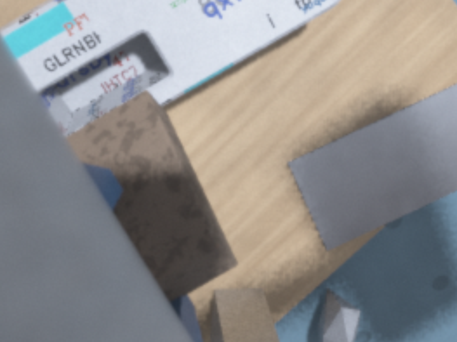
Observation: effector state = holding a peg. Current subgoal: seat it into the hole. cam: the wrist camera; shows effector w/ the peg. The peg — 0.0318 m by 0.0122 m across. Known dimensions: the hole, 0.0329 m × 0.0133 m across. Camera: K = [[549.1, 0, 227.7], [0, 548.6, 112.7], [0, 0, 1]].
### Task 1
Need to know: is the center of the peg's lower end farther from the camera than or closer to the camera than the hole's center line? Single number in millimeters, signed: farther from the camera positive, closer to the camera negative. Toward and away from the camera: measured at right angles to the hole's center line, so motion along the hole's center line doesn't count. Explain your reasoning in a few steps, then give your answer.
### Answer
Leading end at [99, 138], hole at [103, 85]
Gap along the axis ≈ 19.0 mm
Pushed straight in, it lands at [104, 110]
Its miss has a component of 24.1 px farther from the camera
Scale that way ≈ 3.66 px/mm
Offset = 24.1 / 3.66 = 6.6 mm
Answer: +6.6
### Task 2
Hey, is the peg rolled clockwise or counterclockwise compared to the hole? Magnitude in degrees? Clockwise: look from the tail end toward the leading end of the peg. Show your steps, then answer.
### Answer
Across its leading end, its midline runs from [39, 173] to [158, 103]
Matched to the hole, that would run from [39, 173] to [158, 103]
So it's rolled about 0°
Answer: 0°
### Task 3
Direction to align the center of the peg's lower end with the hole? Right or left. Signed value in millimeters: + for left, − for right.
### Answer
+1.6
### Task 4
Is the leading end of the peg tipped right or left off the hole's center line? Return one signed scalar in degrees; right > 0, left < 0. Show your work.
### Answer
Leading end at [99, 138]
30 mm back along its center line: [138, 250]
If it were straight, that would be at [86, 201]
The difference has a component of 64.2 px right
At about 5.4 px/mm, that's 64.2 / 5.4 = 11.9 mm
Its tail end leans asin(11.9 / 30) = 23° that way, so its leading end points left
Answer: -23
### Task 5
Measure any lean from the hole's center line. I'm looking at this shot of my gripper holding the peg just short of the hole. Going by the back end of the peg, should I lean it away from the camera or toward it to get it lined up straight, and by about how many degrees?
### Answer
Toward the camera, 24°
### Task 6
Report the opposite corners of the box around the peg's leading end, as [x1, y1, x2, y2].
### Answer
[23, 89, 169, 183]
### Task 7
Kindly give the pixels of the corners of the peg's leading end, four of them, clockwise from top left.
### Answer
[23, 162], [146, 89], [169, 116], [55, 183]
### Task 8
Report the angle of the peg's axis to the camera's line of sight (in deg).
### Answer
51°
